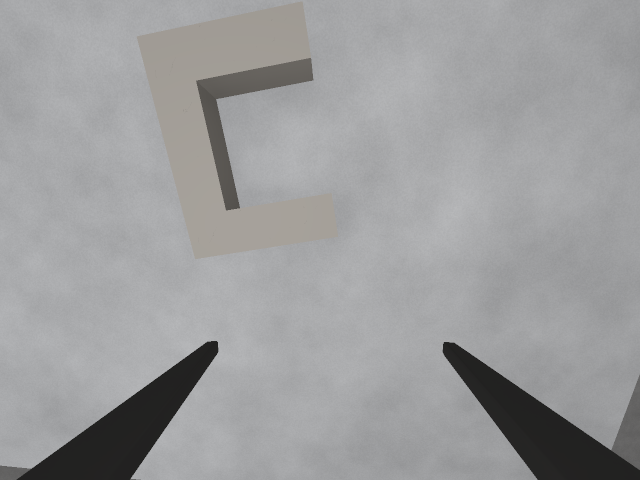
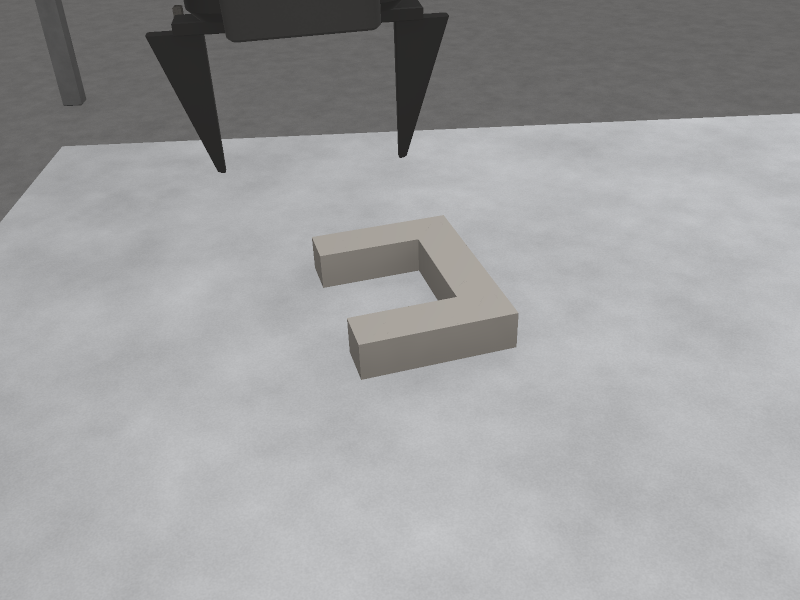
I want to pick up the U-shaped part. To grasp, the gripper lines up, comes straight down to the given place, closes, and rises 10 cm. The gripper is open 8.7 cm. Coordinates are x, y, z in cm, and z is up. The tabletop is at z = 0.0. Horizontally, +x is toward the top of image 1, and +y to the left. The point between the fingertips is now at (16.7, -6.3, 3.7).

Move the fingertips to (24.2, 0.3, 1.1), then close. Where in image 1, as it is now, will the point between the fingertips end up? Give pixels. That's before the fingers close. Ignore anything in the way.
(183, 156)

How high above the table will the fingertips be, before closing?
1.1 cm

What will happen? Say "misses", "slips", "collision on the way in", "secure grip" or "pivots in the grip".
secure grip

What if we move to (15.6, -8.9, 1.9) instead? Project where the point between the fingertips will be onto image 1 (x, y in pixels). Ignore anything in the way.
(383, 343)

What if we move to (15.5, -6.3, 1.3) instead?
(328, 336)

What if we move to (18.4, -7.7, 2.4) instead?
(361, 291)

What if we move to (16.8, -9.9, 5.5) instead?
(445, 380)

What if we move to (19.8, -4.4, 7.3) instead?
(243, 319)

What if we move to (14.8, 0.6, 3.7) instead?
(159, 384)

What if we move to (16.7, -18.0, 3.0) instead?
(617, 340)
